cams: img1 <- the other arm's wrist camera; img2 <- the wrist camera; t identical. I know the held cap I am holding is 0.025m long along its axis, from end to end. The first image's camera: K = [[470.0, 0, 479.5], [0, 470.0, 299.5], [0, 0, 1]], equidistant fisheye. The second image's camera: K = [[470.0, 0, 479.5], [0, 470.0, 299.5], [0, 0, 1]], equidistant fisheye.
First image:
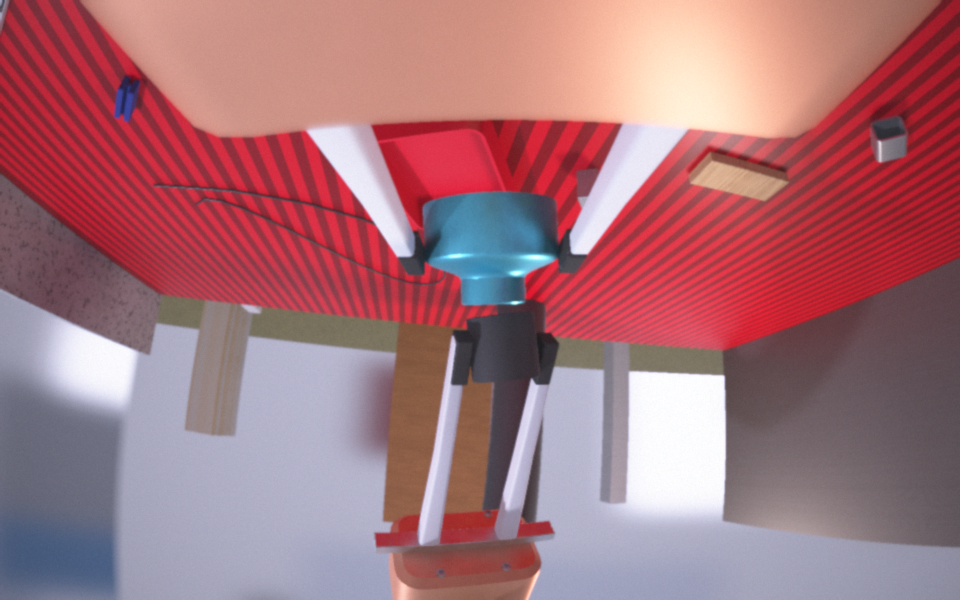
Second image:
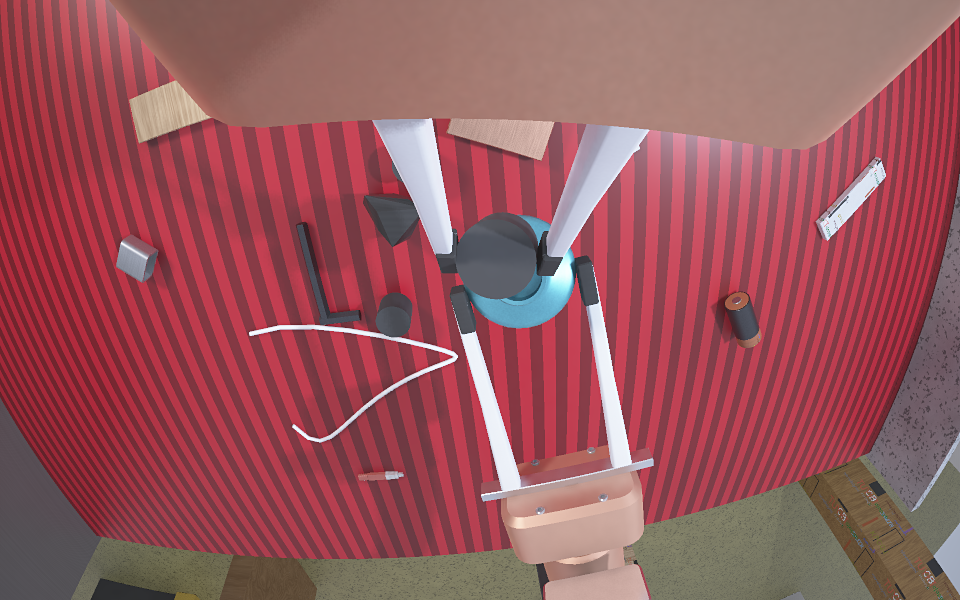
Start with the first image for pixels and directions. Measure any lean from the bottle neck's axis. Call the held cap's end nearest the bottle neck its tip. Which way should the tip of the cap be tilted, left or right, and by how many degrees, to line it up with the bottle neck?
Right, 4 degrees
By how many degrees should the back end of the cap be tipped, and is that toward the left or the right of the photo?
4°, toward the left.
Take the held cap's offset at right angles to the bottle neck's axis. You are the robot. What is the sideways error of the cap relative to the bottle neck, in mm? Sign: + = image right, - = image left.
+2.1 mm
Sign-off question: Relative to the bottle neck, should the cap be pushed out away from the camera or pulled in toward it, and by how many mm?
In toward the camera, 13.2 mm
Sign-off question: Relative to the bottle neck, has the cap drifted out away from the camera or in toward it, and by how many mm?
Out away from the camera, 13.2 mm
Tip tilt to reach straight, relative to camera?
5° toward the camera.
